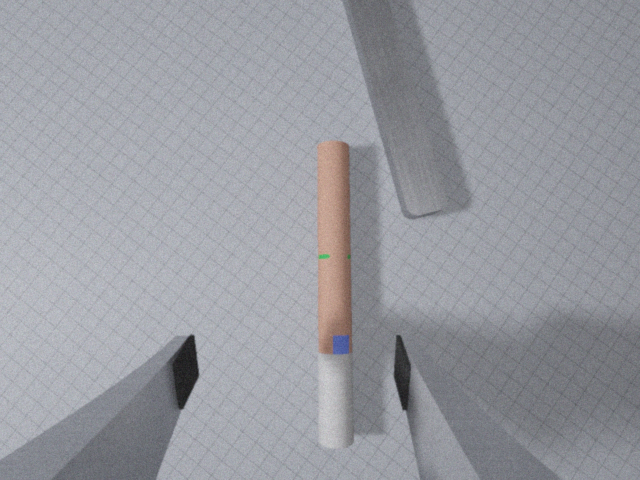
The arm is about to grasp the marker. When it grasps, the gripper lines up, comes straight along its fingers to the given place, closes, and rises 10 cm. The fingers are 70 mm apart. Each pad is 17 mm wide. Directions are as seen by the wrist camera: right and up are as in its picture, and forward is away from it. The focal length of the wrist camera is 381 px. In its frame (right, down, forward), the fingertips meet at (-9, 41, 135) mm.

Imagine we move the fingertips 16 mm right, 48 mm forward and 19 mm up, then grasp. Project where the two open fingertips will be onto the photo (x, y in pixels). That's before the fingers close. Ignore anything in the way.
(262, 285) and (408, 285)

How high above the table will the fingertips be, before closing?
8 mm

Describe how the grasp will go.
It's held firmly, and lifts cleanly.

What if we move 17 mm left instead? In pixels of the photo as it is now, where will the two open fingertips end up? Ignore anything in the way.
(149, 355) and (346, 355)

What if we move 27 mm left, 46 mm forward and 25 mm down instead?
(171, 379) and (318, 379)

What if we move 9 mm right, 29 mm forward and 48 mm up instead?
(238, 224) and (401, 224)

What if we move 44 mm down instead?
(197, 477) and (394, 478)
